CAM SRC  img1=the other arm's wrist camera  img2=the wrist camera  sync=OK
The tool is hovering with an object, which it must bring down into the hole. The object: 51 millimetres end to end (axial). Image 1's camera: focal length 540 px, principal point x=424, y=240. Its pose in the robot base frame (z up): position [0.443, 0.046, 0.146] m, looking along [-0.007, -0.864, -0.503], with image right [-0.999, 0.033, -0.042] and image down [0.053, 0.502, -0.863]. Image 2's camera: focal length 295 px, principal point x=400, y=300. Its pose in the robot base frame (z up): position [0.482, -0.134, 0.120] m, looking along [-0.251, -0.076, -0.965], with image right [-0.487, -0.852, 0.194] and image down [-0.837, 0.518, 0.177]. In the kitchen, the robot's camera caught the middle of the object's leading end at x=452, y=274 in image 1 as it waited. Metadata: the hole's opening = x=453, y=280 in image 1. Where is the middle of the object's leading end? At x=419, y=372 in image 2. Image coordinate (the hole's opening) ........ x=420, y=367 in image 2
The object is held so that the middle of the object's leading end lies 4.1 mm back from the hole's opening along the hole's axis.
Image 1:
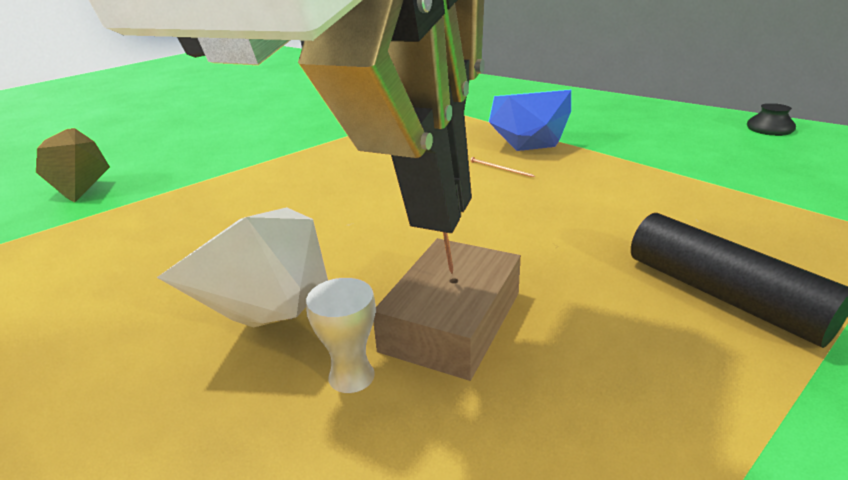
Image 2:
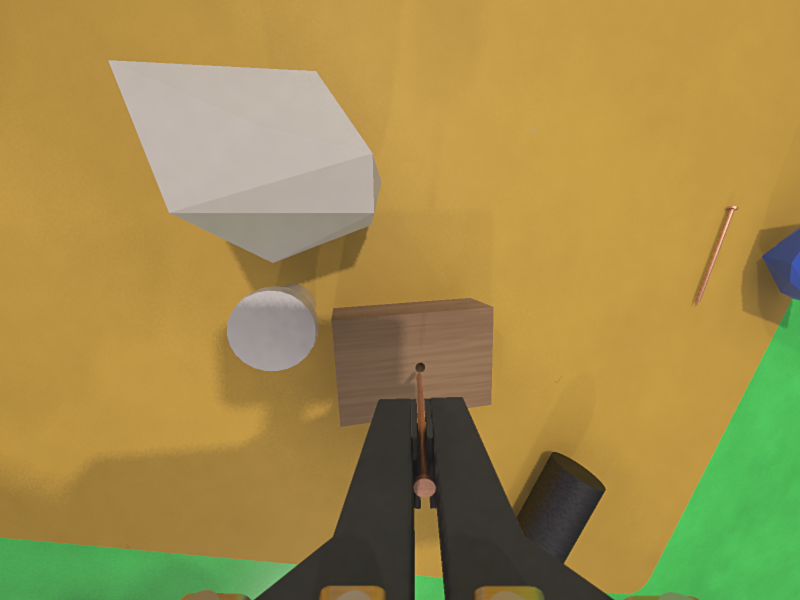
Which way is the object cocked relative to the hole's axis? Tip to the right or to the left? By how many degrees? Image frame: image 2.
right, 13.7°
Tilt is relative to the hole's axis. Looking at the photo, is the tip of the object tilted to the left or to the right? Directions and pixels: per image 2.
To the right.
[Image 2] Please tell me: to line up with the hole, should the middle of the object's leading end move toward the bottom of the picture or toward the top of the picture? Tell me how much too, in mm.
0.0 mm
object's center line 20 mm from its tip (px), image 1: x=446, y=237
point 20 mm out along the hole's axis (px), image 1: x=453, y=238
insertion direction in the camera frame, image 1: [0.04, 0.86, 0.50]
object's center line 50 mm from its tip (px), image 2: x=424, y=483
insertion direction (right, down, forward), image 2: [-0.19, -0.18, 0.96]
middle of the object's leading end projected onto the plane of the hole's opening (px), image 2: x=416, y=368
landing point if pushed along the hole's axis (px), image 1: x=452, y=282
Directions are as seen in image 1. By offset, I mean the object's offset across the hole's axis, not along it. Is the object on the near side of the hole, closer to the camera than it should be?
Yes
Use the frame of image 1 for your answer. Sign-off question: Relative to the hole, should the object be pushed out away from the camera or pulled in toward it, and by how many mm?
Out away from the camera, 1.4 mm
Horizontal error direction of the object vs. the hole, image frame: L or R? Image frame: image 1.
L
